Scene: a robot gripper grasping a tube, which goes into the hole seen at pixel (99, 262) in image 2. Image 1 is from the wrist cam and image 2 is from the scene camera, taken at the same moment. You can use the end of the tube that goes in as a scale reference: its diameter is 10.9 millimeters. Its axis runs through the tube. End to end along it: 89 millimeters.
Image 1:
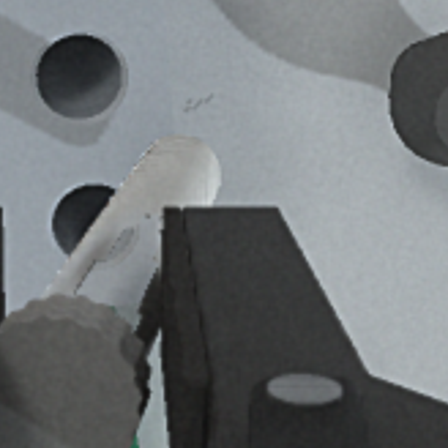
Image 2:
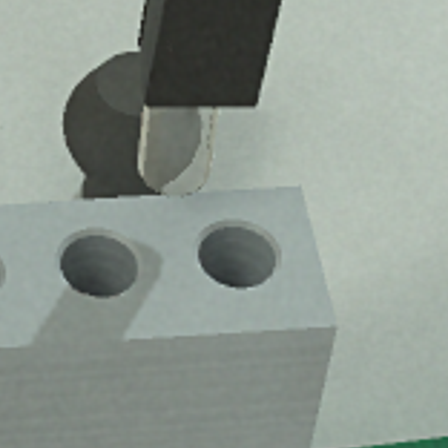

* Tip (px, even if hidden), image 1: [179, 173]
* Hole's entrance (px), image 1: [79, 78]
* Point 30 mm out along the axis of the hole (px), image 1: [96, 132]
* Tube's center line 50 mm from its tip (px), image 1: [126, 270]
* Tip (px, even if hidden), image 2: [174, 166]
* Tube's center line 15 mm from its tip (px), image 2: [179, 122]
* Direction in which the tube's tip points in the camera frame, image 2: [0.09, 0.50, 0.86]
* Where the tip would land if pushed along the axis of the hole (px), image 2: [169, 196]
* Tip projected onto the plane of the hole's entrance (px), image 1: [173, 159]
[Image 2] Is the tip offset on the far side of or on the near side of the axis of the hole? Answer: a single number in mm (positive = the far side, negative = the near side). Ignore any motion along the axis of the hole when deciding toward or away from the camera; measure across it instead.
+14.7
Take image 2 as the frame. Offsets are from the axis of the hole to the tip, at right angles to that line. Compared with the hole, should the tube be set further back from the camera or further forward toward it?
Further forward
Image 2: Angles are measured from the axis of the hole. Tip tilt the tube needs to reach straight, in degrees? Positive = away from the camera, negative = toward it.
-14°
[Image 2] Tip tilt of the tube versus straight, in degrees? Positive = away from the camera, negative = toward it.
+14°
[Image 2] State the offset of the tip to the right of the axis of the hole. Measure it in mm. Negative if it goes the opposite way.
+8.6
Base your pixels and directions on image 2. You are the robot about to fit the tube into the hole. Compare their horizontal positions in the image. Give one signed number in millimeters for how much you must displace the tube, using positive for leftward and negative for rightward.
+8.6 mm
